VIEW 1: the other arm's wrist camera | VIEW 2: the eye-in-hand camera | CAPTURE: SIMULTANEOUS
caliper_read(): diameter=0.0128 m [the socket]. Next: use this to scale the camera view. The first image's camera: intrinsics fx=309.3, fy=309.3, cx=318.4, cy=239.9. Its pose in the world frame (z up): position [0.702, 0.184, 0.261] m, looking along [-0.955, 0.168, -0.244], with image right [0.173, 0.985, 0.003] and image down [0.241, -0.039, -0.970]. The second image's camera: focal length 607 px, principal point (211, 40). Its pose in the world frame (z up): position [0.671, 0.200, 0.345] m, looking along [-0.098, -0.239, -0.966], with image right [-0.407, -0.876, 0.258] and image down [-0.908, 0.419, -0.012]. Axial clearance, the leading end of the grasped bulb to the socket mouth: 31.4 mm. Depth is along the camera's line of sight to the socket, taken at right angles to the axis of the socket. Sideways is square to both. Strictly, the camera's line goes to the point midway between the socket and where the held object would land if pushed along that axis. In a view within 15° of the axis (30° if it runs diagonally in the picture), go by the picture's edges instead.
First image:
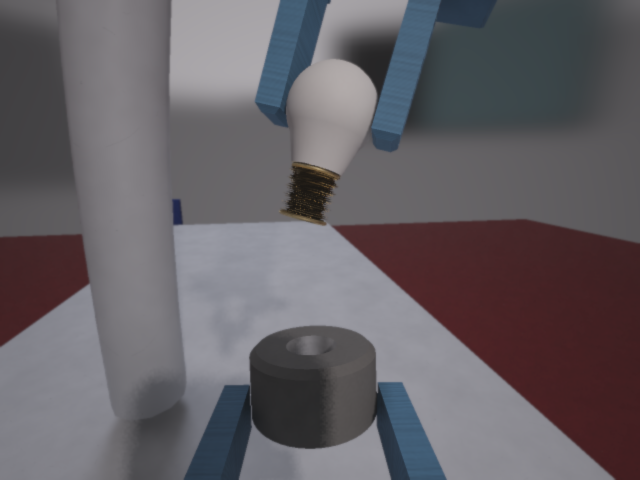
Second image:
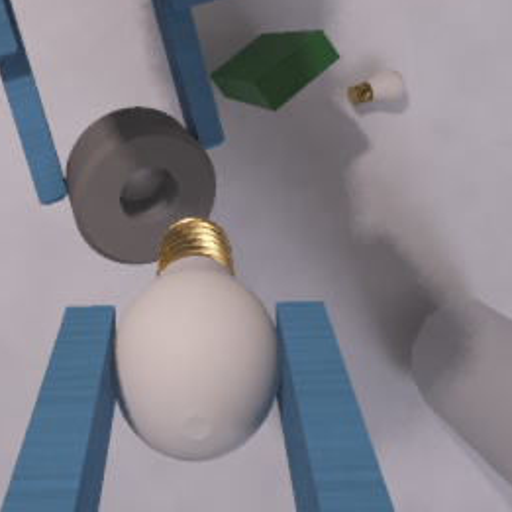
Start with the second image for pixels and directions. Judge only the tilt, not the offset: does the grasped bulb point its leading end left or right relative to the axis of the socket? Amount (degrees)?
Right, 16°

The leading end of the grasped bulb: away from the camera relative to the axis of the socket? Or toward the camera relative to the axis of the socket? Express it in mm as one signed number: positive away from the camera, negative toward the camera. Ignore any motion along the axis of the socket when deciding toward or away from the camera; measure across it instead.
-3.9

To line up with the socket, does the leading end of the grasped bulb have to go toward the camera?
No
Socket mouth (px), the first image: (311, 344)
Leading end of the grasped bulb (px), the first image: (302, 219)
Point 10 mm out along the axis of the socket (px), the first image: (309, 305)
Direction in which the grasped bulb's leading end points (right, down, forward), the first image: [-0.27, 0.96, 0.09]
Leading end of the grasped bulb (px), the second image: (195, 248)
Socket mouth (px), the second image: (149, 195)
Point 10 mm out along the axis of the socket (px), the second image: (161, 216)
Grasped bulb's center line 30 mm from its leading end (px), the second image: (196, 388)
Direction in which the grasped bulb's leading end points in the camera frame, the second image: [-0.03, -0.20, 0.98]
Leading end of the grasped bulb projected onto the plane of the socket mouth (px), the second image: (149, 176)
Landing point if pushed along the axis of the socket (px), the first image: (307, 351)

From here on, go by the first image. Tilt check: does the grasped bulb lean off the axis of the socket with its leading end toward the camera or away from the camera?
Away

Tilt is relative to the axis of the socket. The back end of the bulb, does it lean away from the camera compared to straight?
No

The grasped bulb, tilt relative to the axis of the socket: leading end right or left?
Left
